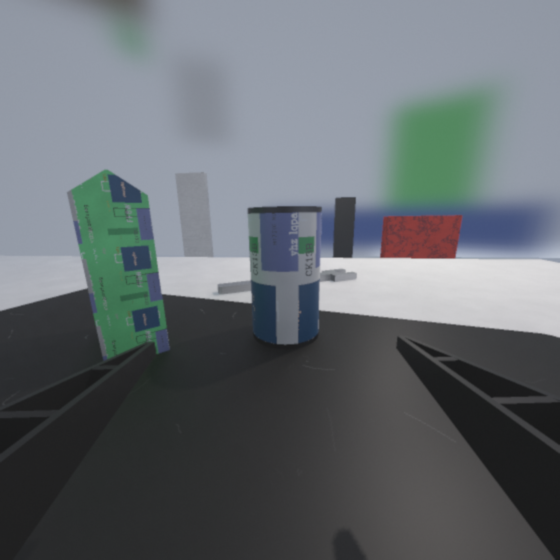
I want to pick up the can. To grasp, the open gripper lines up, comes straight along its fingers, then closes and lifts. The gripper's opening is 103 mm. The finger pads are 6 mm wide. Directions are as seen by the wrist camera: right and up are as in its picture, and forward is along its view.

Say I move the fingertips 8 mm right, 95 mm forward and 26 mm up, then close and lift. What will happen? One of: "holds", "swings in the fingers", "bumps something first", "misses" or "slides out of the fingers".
misses

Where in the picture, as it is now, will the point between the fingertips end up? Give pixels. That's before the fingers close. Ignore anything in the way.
[287, 282]

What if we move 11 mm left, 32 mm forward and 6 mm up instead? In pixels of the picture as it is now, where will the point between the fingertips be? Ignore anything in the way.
[257, 319]

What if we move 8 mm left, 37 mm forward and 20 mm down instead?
[264, 362]
